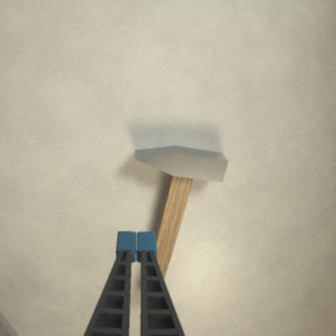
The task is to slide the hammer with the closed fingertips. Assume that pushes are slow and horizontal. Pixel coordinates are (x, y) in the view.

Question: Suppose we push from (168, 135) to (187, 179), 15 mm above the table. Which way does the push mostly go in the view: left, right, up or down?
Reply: down

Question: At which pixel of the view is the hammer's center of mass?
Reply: (184, 174)

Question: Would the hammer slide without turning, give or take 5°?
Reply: Yes
